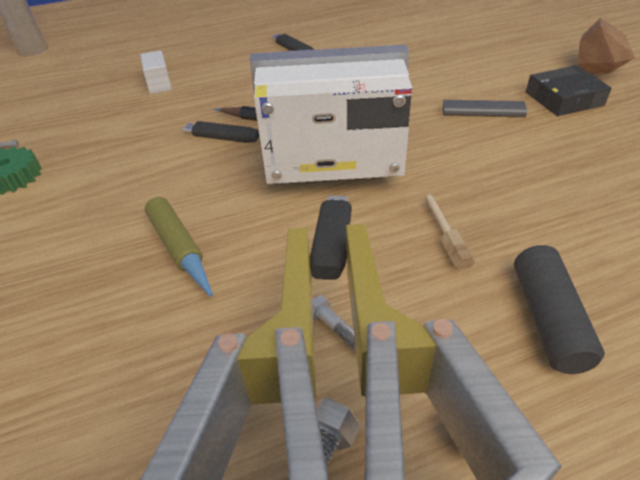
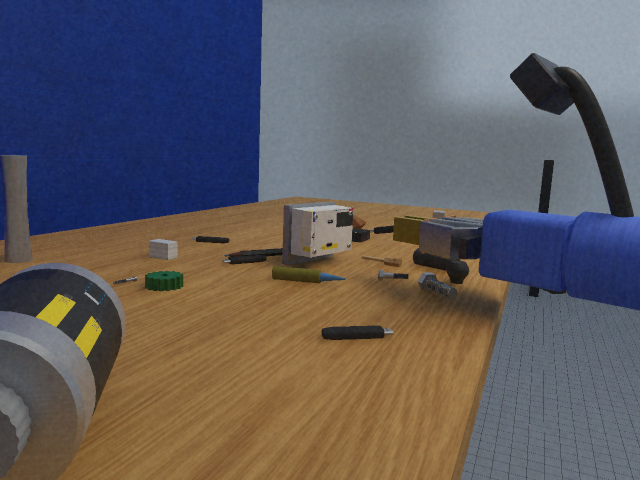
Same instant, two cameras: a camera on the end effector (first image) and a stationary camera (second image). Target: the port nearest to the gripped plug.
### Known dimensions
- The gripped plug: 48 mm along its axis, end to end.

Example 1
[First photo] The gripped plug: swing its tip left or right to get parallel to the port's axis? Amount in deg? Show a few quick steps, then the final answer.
Tip at (337, 198)
30 mm back along its center line: (330, 240)
If it were straight, that would be at (343, 254)
The difference has a component of 11.3 px left
At about 2.96 px/mm, that's 11.3 / 2.96 = 3.8 mm
Its tail end leans asin(3.8 / 30) = 7° that way, so its tip points right
So: 7° left
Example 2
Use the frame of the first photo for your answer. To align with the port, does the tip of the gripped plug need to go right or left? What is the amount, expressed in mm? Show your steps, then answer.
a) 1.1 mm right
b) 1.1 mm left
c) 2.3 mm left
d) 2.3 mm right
Tip at (337, 198), port at (323, 118)
Gap along the axis ≈ 54.1 mm
Pushed straight in, it lands at (329, 123)
Its miss has a component of 5.0 px right
Scale that way ≈ 2.17 px/mm
Offset = 5.0 / 2.17 = 2.3 mm
So: c
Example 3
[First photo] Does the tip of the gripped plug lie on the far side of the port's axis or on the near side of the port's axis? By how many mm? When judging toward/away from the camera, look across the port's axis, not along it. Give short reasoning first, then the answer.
The first photo: tip at (337, 198), port at (323, 118)
The second photo: tip at (372, 230), port at (330, 221)
Let g be the gap along the axis, d the offset away from the first photo's camera, and s the offset to the right in the first photo
s ≈ 2.3 mm
In the first photo it looks 30.5 mm out along the axis: 0.51 g + 0.86 d - 0.01 s = 30.5
In the second photo it looks 43.7 mm out along the axis: 0.77 g + 0.15 d + 0.62 s = 43.7
Solving: g = 54.3 mm, d = 3.3 mm
So: 3.3 mm to the far side
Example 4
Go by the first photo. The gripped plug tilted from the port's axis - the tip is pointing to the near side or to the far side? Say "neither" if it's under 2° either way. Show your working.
If it were straight, the gripped plug would be seen about 40° from end-on
It's seen about 28° from end-on
Its tail end leans 40 - 28 = 12° to the near side, so its tip points to the far side
So: Far side
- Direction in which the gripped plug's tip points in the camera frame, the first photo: [0.10, -0.52, 0.85]
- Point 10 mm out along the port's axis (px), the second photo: (337, 222)
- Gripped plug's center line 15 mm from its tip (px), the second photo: (383, 229)
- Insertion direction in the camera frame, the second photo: [-0.76, -0.14, 0.64]
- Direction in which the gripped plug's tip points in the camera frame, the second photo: [-0.65, 0.05, 0.76]
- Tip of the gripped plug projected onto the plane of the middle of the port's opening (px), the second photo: (331, 224)
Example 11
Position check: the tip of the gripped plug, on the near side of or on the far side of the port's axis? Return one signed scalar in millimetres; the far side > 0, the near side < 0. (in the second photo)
3.0
